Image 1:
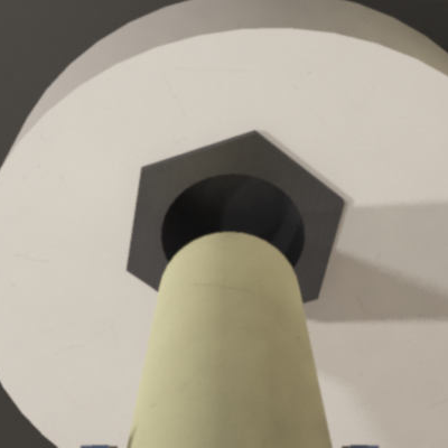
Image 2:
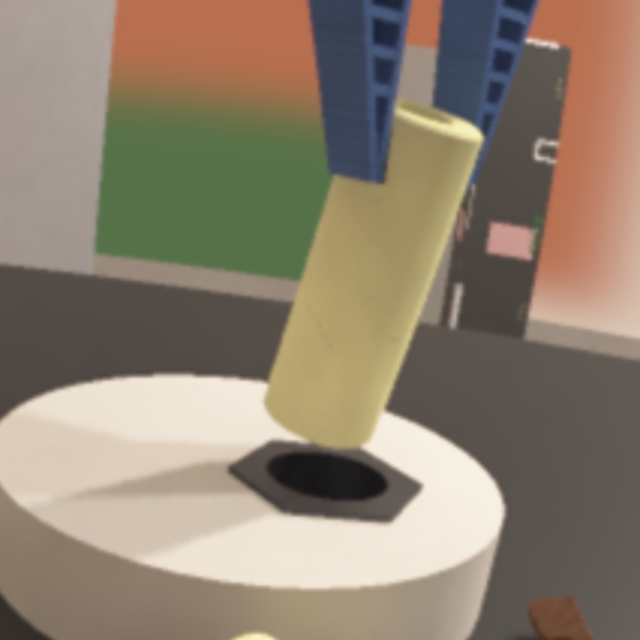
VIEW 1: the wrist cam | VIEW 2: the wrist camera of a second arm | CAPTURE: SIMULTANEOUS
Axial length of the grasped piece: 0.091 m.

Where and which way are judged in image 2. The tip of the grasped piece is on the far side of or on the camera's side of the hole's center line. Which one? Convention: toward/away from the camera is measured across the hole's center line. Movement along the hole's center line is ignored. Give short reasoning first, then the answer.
Image 2: leading end at (318, 415), hole at (327, 475)
Image 1: leading end at (229, 299), hole at (232, 237)
Let g be the gap along the axis, d the offset away from image 2's camera, and s the offset to the right in image 2
s ≈ -5.2 mm
In image 2 it looks 16.2 mm out along the axis: 0.93 g + 0.37 d = 16.2
In image 1 it looks -1.0 mm across the axis (right is positive): -0.78 d - 0.63 s = -1.0
Solving: g = 15.2 mm, d = 5.5 mm
Answer: far side

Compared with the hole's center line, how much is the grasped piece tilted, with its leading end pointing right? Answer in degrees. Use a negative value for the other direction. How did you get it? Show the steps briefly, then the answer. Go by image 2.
Leading end at (318, 415)
50 mm back along its center line: (374, 256)
If it were straight, that would be at (344, 243)
The difference has a component of 31.5 px right
At about 3.7 px/mm, that's 31.5 / 3.7 = 8.5 mm
Its rear end leans asin(8.5 / 50) = 10° that way, so its leading end points left
Answer: -10

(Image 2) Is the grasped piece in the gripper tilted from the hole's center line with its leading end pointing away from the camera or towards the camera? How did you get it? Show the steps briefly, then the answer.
If it were straight, the grasped piece would be seen about 71° from end-on
It's seen about 63° from end-on
Its rear end leans 71 - 63 = 8° towards the camera, so its leading end points away from the camera
Answer: away
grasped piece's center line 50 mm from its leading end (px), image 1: (229, 409)
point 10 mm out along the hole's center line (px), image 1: (233, 260)
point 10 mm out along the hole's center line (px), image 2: (333, 442)
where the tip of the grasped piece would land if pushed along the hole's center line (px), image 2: (310, 465)
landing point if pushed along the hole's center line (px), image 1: (229, 263)

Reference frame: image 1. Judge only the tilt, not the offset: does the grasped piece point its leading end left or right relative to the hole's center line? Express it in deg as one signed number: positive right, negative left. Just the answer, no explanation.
0
